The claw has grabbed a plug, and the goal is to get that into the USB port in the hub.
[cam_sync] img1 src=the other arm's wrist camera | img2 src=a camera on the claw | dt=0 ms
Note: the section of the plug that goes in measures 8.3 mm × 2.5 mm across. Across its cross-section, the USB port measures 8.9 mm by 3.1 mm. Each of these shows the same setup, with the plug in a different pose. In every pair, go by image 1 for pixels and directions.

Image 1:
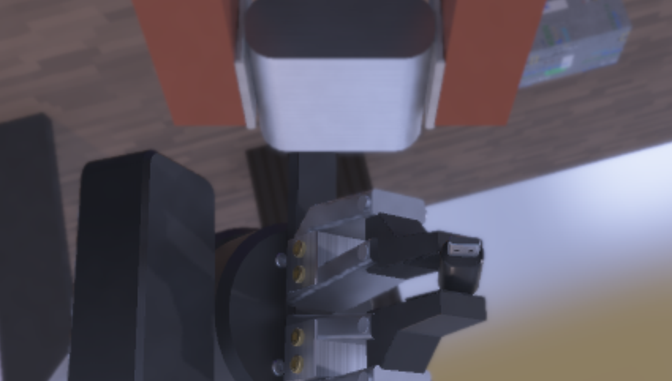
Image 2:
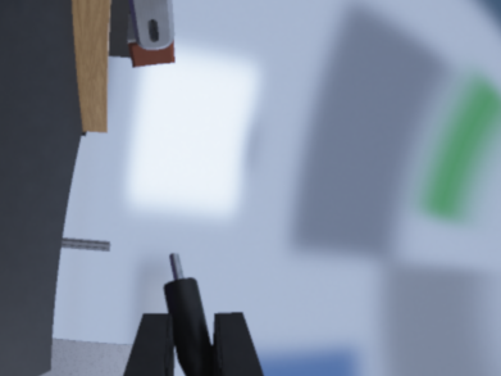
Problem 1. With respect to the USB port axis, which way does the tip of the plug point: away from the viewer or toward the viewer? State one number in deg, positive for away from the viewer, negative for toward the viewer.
6

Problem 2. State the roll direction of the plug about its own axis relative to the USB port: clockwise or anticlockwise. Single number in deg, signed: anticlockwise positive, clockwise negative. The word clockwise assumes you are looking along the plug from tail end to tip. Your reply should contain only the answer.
3

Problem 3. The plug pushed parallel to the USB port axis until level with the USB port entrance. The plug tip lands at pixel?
(501, 125)

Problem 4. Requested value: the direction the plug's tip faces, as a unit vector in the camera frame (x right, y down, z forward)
[-0.03, -0.58, -0.81]

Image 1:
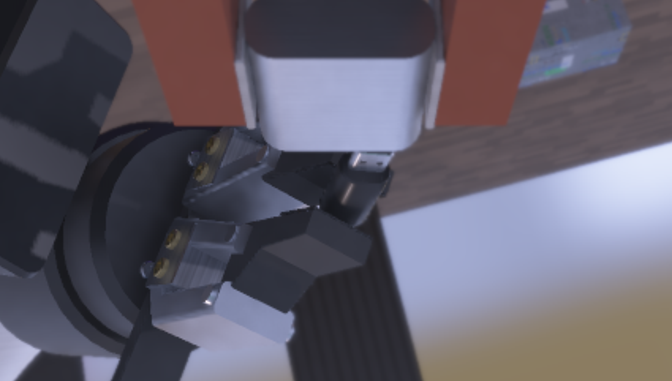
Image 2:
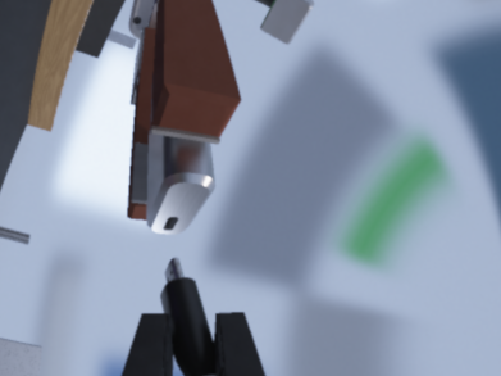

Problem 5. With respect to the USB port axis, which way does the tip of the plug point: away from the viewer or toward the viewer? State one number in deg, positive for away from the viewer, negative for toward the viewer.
9

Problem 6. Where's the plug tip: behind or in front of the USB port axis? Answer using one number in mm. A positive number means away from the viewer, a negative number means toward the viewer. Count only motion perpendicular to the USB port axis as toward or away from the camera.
0.0

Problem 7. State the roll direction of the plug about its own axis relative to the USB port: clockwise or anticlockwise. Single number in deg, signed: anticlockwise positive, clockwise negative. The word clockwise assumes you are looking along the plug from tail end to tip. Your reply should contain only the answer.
-3

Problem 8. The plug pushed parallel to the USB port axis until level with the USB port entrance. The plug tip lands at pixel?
(377, 123)

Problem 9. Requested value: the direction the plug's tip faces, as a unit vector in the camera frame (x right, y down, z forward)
[0.26, -0.58, -0.77]

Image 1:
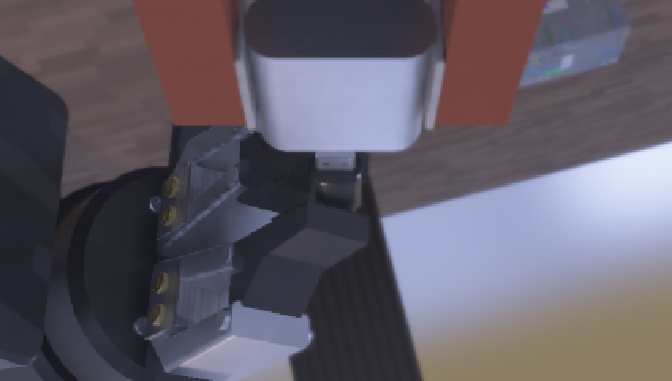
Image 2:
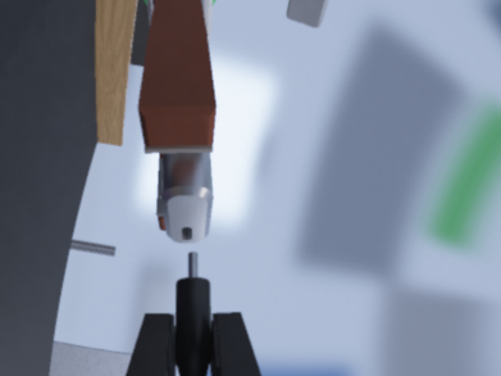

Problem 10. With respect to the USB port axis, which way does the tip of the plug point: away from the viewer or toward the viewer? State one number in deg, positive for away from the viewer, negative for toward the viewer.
0

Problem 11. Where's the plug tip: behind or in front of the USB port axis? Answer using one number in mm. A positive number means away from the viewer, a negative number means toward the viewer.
-1.7

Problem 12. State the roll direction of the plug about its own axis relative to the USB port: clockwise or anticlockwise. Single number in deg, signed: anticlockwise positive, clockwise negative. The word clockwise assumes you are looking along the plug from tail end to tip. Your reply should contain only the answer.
1

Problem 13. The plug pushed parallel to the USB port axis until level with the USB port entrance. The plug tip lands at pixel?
(334, 129)

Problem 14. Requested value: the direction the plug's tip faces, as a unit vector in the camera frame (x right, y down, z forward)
[0.00, -0.48, -0.88]

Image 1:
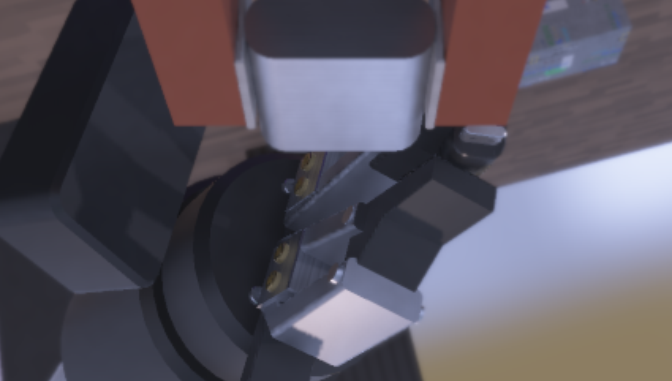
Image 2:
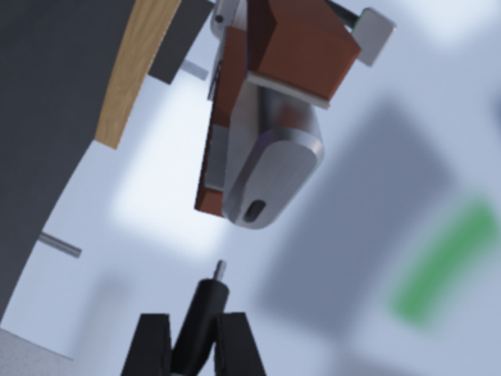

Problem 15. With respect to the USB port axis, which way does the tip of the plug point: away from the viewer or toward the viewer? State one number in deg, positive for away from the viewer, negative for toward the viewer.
-10

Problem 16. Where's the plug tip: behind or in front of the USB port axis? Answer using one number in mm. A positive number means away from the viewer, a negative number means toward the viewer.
4.8

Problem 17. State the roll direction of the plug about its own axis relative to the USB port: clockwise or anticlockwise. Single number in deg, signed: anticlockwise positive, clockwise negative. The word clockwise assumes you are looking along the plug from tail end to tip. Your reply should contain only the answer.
6

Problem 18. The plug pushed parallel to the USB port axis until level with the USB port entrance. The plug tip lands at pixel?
(488, 120)

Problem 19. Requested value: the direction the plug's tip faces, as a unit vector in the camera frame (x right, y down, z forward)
[0.07, -0.31, -0.95]

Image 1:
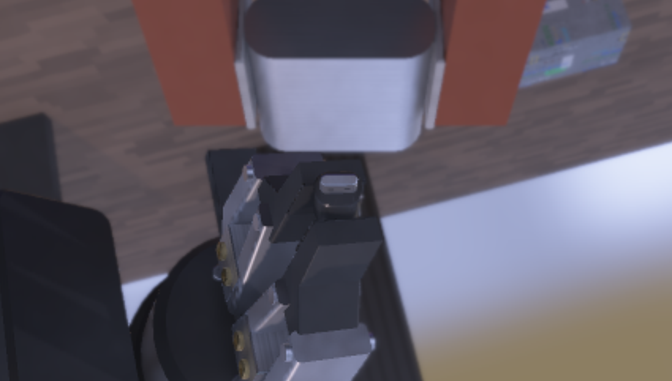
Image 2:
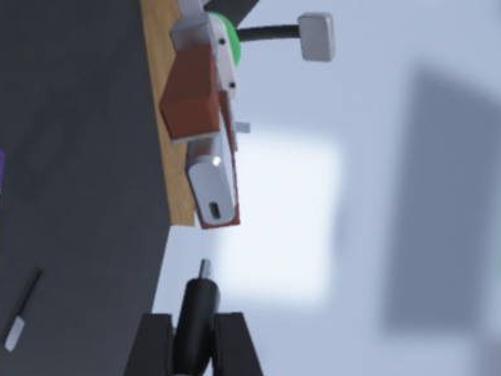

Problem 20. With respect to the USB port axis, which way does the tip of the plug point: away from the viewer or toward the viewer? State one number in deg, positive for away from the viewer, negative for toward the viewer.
-7

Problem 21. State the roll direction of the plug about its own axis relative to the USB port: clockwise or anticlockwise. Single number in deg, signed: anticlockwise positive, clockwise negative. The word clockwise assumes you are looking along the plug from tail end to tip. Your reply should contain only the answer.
-2

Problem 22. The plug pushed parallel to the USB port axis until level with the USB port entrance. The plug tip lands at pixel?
(338, 122)

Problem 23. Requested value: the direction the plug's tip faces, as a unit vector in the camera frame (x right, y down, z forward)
[0.02, -0.38, -0.92]

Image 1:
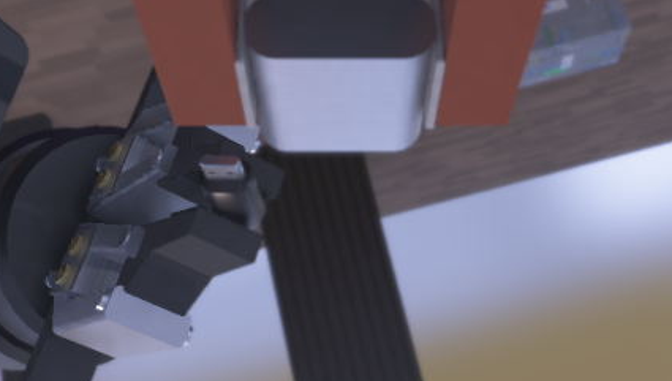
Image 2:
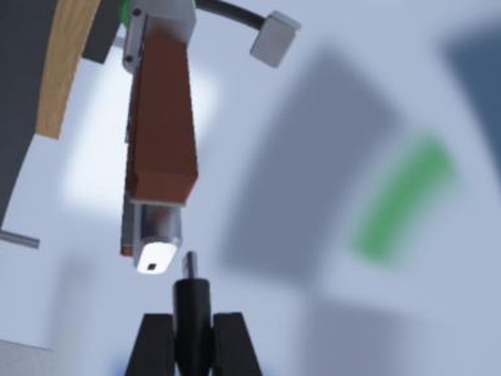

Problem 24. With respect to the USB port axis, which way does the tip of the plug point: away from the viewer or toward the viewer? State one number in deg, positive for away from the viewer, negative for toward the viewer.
2

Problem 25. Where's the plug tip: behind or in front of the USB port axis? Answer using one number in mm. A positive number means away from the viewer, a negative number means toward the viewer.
-1.2

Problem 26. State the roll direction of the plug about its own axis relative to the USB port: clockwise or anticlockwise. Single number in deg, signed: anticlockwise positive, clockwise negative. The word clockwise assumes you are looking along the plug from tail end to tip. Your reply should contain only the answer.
3

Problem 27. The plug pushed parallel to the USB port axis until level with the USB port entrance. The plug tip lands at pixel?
(214, 145)

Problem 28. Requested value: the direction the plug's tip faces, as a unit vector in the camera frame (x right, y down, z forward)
[-0.07, -0.50, -0.86]
